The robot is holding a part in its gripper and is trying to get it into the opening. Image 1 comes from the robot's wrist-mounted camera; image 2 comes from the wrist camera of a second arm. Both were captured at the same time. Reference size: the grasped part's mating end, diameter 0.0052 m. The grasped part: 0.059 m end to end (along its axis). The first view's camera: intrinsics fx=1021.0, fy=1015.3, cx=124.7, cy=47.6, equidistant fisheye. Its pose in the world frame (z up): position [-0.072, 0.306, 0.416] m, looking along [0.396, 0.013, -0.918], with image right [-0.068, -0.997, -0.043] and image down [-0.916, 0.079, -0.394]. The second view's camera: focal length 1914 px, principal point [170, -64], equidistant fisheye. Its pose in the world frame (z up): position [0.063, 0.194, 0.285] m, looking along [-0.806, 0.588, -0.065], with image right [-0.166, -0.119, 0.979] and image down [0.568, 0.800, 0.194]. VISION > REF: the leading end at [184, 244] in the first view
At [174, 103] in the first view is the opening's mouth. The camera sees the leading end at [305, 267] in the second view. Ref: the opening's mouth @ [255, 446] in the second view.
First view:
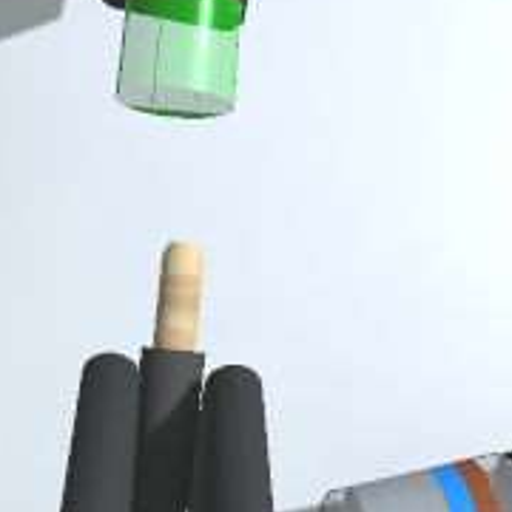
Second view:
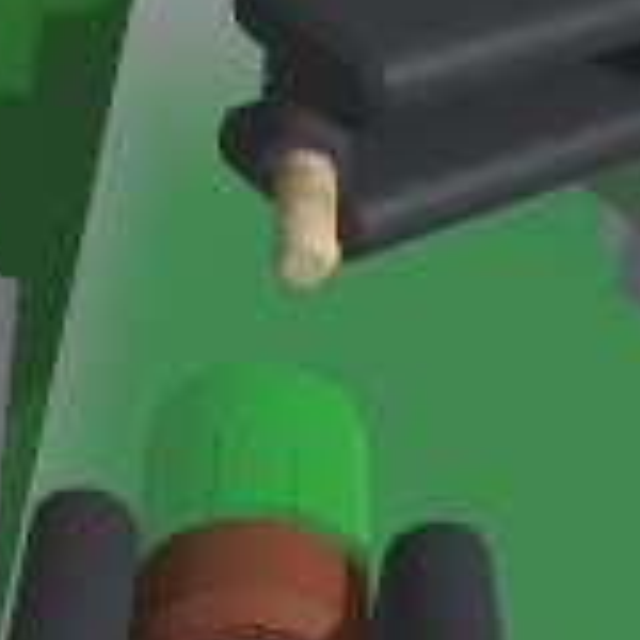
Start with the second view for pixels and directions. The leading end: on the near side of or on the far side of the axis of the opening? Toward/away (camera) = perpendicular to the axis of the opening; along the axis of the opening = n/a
near side
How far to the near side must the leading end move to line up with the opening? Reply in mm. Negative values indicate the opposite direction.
-2
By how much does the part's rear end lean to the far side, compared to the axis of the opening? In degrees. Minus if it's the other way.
0
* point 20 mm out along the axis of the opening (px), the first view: [159, 252]
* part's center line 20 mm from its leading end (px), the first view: [168, 402]
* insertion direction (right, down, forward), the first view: [0.11, -0.95, 0.30]
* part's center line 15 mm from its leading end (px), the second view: [304, 166]
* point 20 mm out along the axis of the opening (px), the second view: [259, 285]
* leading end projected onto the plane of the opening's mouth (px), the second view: [306, 420]
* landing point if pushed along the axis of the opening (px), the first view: [197, 98]
